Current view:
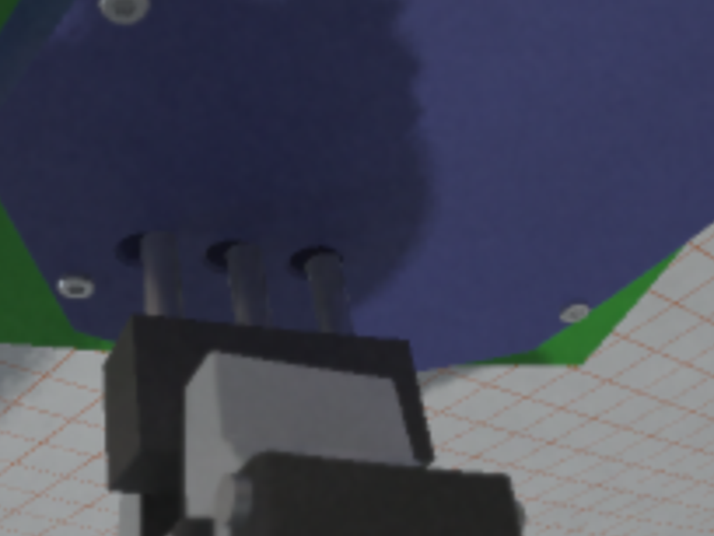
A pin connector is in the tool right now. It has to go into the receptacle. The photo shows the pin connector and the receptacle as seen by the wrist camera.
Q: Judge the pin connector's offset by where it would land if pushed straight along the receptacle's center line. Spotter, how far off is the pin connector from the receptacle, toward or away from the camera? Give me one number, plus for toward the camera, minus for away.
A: +2.0 mm

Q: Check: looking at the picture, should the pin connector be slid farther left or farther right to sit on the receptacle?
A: Farther left

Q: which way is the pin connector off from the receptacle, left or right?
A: right

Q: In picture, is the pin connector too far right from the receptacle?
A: Yes

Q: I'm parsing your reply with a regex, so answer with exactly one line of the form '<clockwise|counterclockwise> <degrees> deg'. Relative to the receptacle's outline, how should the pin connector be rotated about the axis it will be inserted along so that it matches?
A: counterclockwise 9 deg

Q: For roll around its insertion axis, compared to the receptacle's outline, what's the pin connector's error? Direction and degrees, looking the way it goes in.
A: Clockwise 9°

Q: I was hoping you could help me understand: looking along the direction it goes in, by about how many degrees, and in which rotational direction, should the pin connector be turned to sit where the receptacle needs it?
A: 9° counterclockwise

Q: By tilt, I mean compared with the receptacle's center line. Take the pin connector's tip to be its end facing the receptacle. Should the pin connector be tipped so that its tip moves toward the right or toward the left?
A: Its tip should move toward the right.
